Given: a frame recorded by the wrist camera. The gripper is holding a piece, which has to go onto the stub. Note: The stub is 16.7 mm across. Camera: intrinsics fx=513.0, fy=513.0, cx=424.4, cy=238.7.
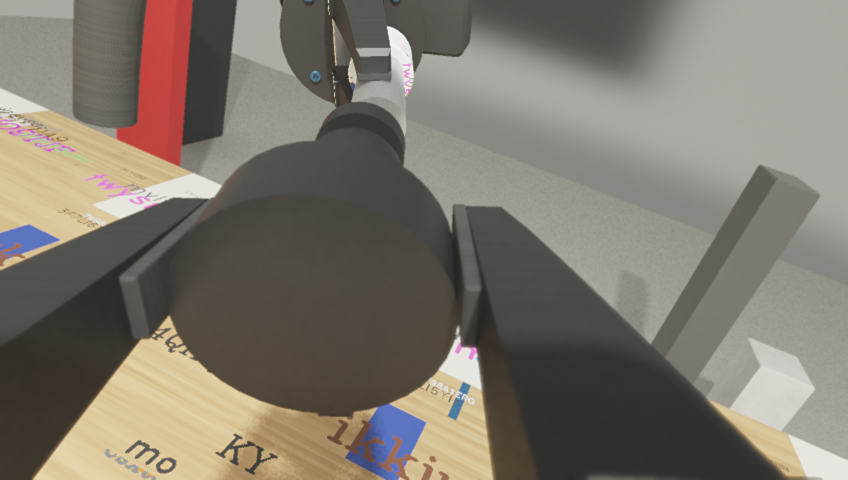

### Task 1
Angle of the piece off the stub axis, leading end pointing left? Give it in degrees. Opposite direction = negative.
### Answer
-3

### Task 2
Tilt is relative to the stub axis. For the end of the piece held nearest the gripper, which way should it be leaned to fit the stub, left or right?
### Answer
right

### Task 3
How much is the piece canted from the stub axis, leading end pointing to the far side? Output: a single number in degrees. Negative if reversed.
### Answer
0
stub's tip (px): (377, 125)
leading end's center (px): (362, 143)
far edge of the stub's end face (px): (374, 152)
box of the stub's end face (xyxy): [347, 97, 406, 152]
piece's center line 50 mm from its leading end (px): (333, 251)
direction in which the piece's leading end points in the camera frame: [0.01, -0.55, 0.83]
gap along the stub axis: 12.3 mm
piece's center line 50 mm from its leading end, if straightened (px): (347, 255)
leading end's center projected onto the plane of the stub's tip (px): (364, 125)
